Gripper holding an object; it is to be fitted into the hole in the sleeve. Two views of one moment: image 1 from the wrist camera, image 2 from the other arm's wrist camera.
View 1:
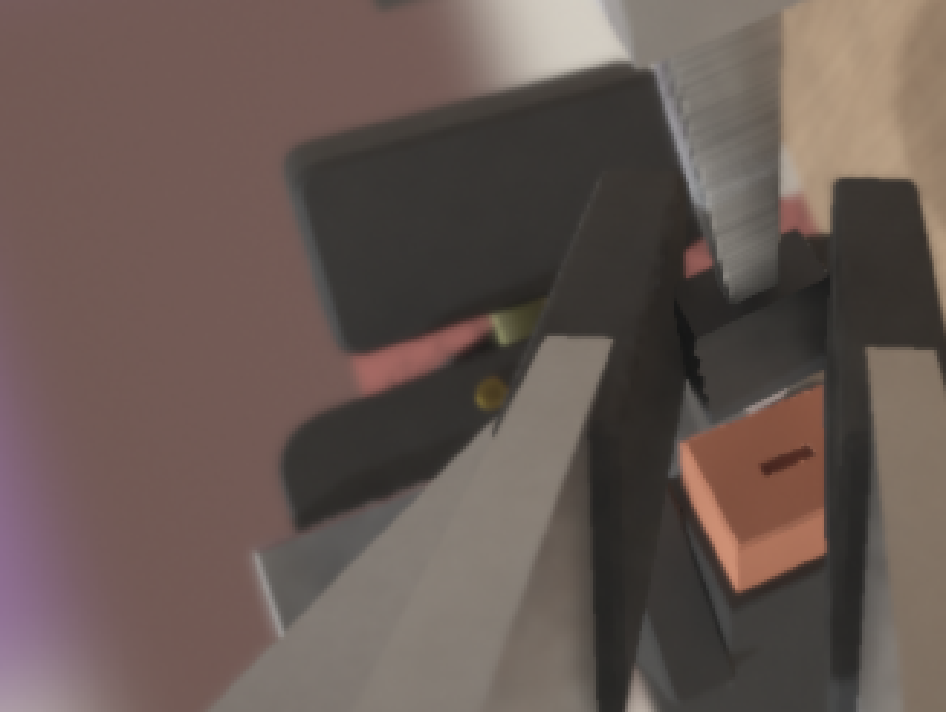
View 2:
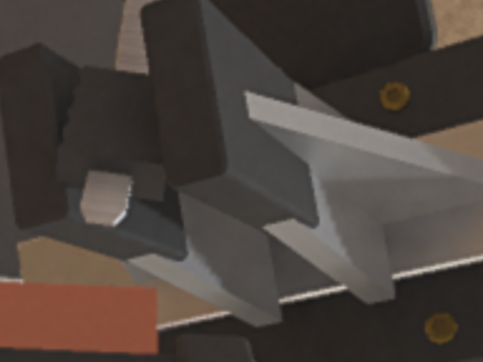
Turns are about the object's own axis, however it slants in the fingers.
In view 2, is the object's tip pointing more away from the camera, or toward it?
toward
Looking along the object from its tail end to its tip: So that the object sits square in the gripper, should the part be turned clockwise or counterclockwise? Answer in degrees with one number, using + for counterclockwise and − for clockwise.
-29
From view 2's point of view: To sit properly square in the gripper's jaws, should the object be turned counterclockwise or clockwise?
counterclockwise
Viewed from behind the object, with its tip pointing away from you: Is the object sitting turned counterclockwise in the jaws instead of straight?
yes
